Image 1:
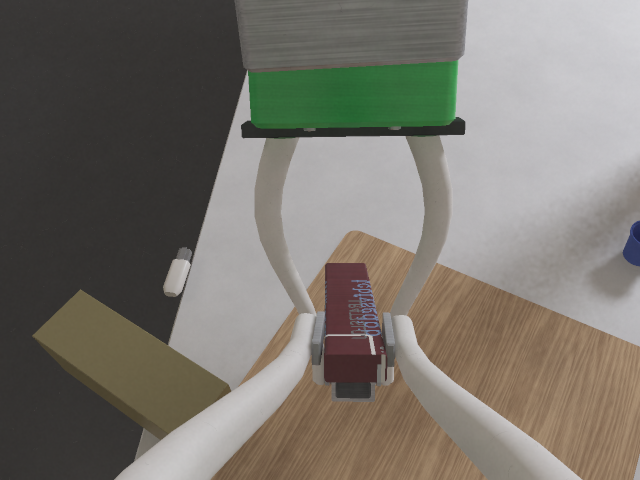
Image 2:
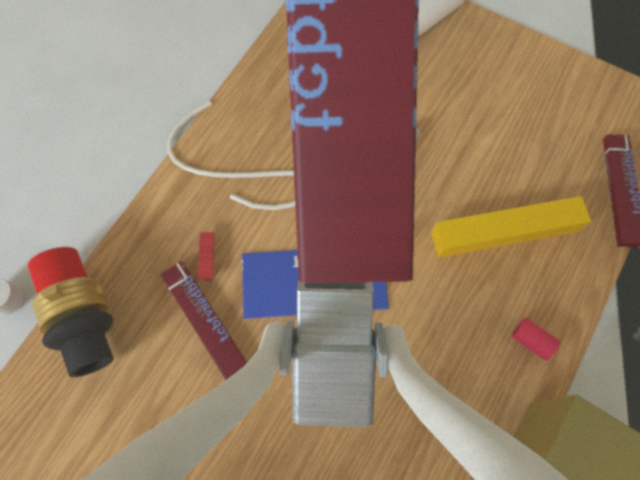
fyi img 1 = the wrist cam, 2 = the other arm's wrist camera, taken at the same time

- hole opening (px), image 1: (353, 390)
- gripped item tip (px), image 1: (345, 272)
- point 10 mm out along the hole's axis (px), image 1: (353, 401)
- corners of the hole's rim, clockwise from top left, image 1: (335, 381), (371, 381), (370, 398), (335, 398)
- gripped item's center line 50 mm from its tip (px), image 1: (350, 322)
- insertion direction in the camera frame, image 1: [0.05, -0.25, 0.97]
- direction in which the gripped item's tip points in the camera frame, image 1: [0.01, -0.25, 0.97]
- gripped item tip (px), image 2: (355, 272)
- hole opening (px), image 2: (335, 282)
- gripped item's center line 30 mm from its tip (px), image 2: (352, 53)
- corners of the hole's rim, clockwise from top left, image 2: (305, 276), (365, 277), (366, 289), (303, 288)
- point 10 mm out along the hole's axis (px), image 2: (335, 248)
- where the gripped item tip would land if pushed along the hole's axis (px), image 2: (350, 443)
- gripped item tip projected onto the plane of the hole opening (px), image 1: (346, 251)

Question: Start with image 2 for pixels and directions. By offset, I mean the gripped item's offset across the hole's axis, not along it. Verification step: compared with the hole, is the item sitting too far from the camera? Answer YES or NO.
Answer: NO

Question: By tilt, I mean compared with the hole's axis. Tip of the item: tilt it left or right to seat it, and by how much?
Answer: Left by 2°

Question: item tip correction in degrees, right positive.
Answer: -2

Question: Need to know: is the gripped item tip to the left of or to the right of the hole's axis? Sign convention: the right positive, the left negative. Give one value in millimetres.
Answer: 3.7
